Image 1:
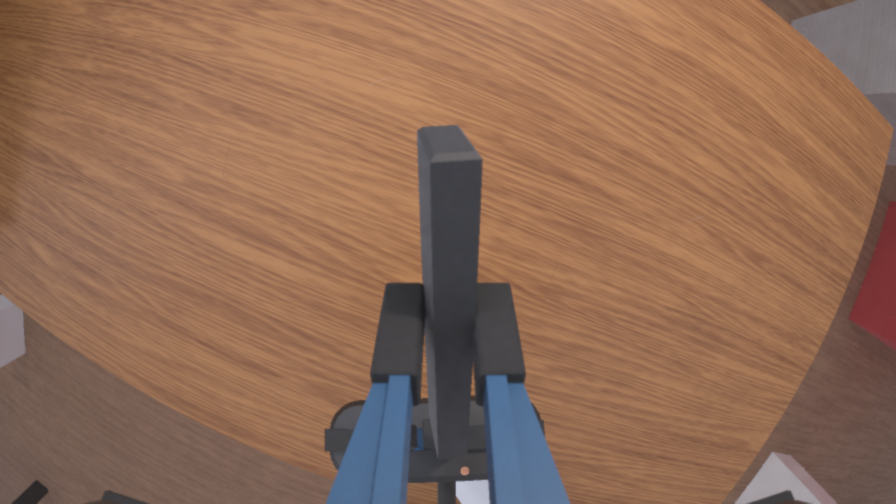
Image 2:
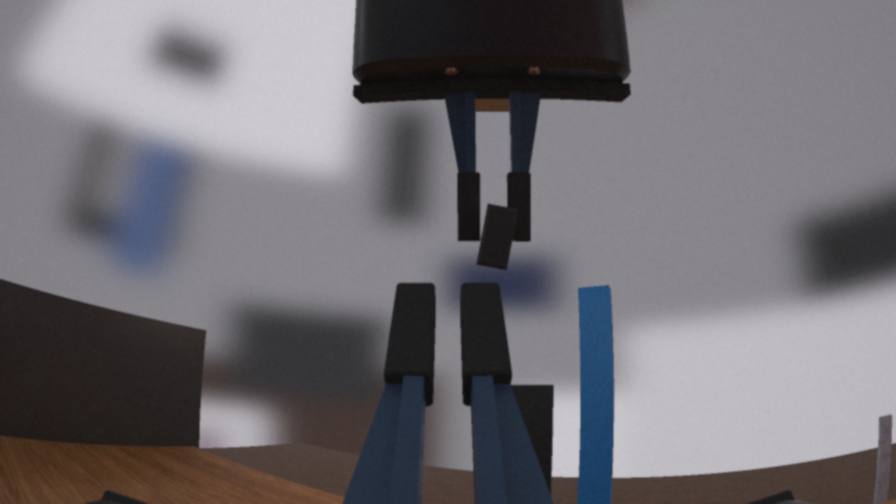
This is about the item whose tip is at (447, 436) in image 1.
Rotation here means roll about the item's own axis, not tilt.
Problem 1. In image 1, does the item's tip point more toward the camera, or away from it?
away
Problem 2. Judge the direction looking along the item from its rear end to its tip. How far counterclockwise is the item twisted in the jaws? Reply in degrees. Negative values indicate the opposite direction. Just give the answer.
11
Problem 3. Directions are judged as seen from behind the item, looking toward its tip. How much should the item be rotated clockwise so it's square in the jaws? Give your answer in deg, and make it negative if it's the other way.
11
